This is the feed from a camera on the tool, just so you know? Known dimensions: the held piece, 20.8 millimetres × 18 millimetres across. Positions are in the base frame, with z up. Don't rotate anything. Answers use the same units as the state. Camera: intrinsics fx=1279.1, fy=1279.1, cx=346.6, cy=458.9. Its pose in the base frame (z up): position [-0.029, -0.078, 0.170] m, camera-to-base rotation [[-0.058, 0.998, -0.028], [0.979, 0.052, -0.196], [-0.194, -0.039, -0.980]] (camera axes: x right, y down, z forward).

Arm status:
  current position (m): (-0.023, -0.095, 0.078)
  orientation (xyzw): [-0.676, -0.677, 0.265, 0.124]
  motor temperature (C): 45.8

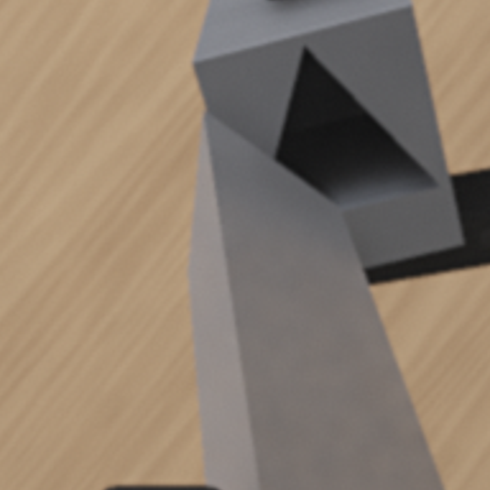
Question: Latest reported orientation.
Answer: [-0.676, -0.677, 0.265, 0.124]
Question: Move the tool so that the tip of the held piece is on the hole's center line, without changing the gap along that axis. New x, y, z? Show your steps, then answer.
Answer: Now at (-0.023, -0.095, 0.078)
Move by (-0.004, 0.011, 0.000)
x: -0.023 - 0.004 = -0.027
y: -0.095 + 0.011 = -0.084
z: 0.078 + 0.000 = 0.078
Final answer: (-0.027, -0.084, 0.078)
